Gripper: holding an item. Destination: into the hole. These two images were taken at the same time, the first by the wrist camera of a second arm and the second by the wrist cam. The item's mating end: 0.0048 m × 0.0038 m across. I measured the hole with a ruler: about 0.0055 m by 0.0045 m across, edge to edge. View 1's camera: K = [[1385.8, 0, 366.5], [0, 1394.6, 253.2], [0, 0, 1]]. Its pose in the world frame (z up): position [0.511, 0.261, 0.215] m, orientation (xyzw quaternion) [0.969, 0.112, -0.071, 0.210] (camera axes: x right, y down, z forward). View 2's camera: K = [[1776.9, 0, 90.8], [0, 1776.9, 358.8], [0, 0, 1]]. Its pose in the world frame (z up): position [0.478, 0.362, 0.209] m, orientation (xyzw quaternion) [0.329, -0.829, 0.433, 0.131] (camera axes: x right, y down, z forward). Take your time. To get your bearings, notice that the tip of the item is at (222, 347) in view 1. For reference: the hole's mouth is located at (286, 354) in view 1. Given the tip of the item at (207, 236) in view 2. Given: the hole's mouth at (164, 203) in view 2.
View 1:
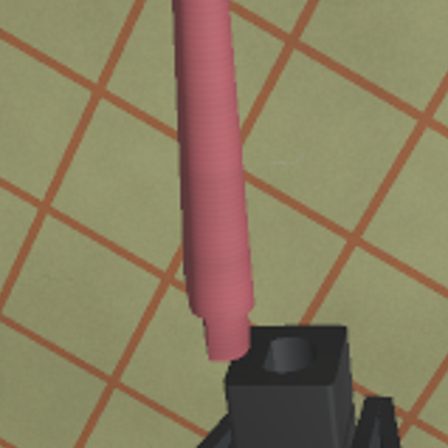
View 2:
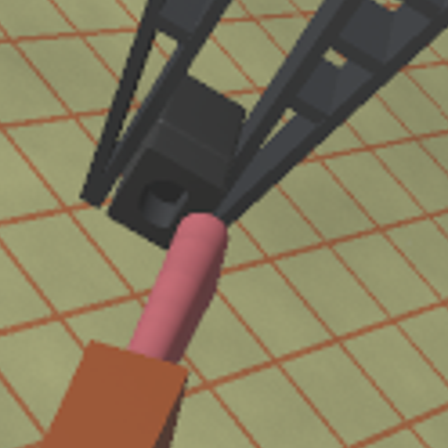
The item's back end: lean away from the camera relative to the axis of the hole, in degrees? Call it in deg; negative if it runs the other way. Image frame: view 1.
-0.8
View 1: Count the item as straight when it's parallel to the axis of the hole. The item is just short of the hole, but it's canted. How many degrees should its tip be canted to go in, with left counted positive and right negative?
-3.9°
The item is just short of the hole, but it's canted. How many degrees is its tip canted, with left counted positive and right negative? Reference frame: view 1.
+3.9°
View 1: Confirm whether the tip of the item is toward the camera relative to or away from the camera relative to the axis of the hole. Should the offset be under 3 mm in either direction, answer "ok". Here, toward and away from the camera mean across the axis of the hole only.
ok
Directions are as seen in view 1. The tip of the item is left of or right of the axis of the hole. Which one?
left
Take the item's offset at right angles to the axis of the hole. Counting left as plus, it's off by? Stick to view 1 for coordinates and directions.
5.4 mm
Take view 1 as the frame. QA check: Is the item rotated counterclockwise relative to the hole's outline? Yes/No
Yes
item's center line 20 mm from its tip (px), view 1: (208, 135)
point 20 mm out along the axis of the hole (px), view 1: (261, 141)
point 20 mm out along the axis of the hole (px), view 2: (133, 290)
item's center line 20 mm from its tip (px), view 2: (169, 320)
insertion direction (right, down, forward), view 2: [0.18, -0.49, 0.85]
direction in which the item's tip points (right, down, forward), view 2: [0.24, -0.46, 0.85]
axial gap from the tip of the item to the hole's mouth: 0.3 mm
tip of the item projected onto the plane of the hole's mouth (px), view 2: (208, 235)
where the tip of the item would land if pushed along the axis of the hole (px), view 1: (222, 350)
